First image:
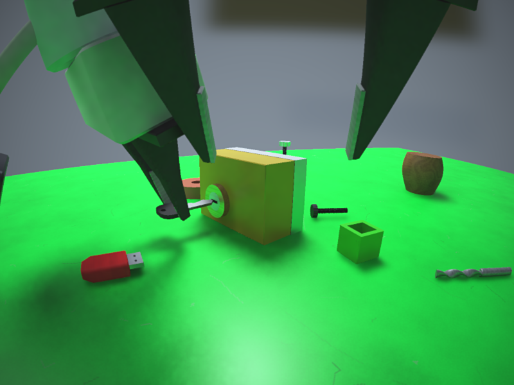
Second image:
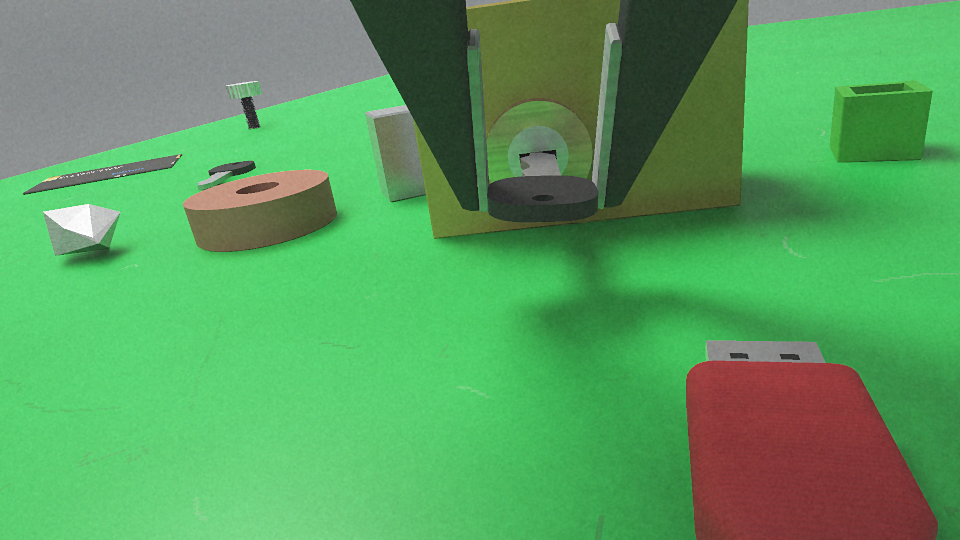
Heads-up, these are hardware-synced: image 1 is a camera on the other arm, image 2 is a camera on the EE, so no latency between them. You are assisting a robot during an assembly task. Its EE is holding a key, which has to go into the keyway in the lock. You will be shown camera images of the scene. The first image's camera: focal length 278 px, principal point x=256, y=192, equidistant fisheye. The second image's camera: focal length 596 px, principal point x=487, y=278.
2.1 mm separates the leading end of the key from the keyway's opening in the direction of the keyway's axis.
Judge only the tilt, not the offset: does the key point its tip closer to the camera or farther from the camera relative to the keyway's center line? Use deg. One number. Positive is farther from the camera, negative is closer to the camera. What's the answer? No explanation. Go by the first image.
0

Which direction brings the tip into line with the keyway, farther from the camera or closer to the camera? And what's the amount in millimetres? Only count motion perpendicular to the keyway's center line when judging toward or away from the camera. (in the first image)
0 mm

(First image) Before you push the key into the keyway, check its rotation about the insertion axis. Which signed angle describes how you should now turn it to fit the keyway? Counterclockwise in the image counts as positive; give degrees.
+5°

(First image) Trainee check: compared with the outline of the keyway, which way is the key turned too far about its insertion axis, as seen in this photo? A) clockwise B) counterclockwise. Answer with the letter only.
A
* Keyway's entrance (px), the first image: x=214, y=201
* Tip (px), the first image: x=211, y=201
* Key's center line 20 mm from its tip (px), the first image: x=189, y=206
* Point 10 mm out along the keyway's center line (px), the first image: x=203, y=203
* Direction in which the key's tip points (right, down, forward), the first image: [0.74, -0.17, 0.65]
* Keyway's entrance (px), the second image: x=537, y=156
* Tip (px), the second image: x=535, y=157
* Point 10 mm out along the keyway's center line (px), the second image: x=539, y=166
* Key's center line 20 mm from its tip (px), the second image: x=538, y=177
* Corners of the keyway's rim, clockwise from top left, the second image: x=519, y=154, x=556, y=149, x=556, y=159, x=520, y=163
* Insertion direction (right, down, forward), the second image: [0.04, -0.40, 0.92]
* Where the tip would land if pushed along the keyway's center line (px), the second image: x=535, y=155
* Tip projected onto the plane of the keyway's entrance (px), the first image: x=213, y=200

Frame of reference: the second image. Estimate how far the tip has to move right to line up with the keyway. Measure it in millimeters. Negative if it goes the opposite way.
1

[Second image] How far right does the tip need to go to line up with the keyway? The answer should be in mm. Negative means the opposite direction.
1
